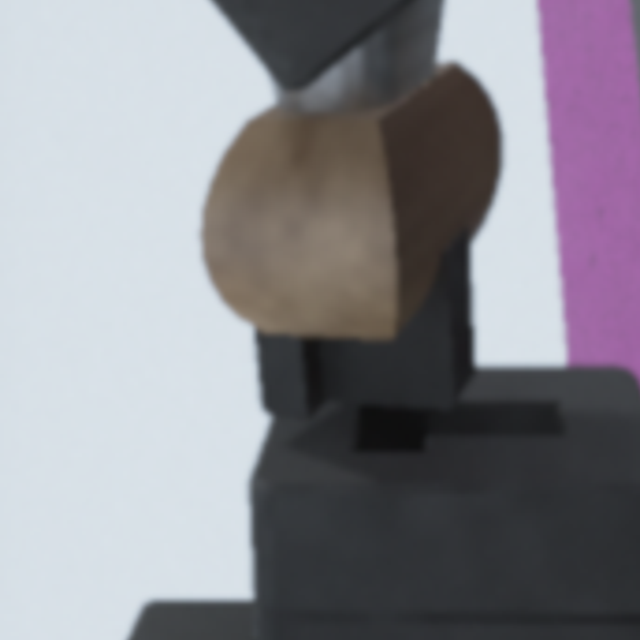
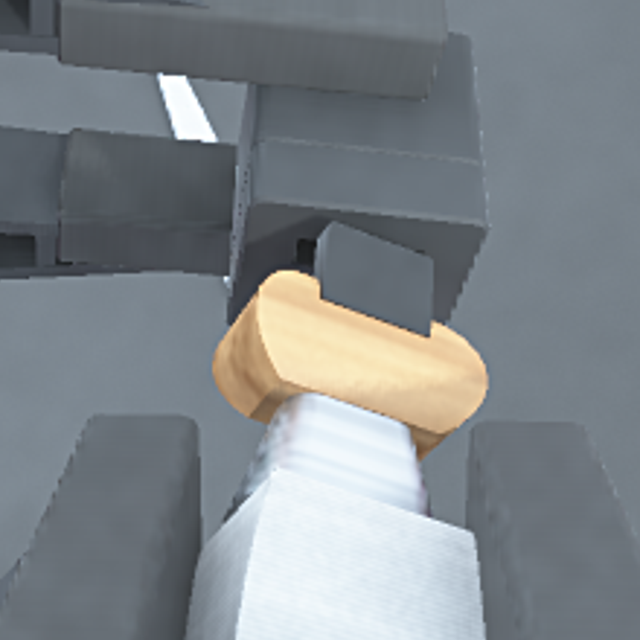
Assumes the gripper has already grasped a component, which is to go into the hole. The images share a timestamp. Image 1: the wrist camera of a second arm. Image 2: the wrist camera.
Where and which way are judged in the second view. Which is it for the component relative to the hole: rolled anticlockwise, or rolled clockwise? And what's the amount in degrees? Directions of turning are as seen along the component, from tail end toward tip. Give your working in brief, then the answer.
Across its tip, its midline runs from [309, 251] to [404, 286]
Matched to the hole, that would run from [305, 259] to [409, 278]
So it's rolled about 16° clockwise
Answer: 16° clockwise
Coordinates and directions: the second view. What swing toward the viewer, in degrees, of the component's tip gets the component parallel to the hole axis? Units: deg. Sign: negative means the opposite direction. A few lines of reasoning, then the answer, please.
Tip at [357, 269]
30 mm back along its center line: [328, 583]
If it were straight, that would be at [360, 595]
The difference has a component of 9.0 px toward the viewer
At about 5.39 px/mm, that's 9.0 / 5.39 = 1.7 mm
Its tail end leans asin(1.7 / 30) = 3° that way, so its tip points away from the viewer
Answer: 3
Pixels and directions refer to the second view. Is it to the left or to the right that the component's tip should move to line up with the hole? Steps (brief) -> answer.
Tip at [357, 269], hole at [350, 281]
Gap along the axis ≈ 1.7 mm
Pushed straight in, it lands at [357, 253]
Its miss has a component of 7.2 px to the right
Scale that way ≈ 11.09 px/mm
Offset = 7.2 / 11.09 = 0.6 mm
Answer: Left
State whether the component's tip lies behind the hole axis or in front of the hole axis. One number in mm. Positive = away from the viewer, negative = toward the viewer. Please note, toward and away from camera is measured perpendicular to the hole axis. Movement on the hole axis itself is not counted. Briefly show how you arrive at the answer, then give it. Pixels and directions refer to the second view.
The second view: tip at [357, 269], hole at [350, 281]
The first view: tip at [378, 388], hole at [459, 418]
Let g be the gap along the axis, d the offset away from the second view's camera, and s the offset to the right in the second view
s ≈ 0.7 mm
In the second view it looks -1.1 mm out along the axis: 0.81 g + 0.59 d = -1.1
In the first view it looks -4.4 mm across the axis (right is positive): 0.98 d - 0.19 s = -4.4
Solving: g = 1.8 mm, d = -4.4 mm
Answer: -4.4
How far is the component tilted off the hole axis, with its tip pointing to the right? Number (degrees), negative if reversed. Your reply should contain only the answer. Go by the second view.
4
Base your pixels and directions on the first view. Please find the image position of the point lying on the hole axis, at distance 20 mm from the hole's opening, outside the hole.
[457, 44]
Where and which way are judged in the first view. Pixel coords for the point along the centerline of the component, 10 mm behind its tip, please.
[366, 210]
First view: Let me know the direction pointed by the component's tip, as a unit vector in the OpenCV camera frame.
[0.08, 0.93, 0.35]
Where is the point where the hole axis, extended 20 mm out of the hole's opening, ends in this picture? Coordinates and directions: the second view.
[351, 478]
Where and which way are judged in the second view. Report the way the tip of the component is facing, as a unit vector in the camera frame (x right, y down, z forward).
[0.14, -0.75, 0.65]
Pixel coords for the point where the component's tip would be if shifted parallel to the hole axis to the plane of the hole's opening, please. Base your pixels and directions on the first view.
[379, 419]
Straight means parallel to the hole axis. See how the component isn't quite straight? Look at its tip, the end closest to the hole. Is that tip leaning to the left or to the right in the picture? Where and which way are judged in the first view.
Right
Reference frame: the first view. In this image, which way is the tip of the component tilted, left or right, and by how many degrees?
Right, 2 degrees
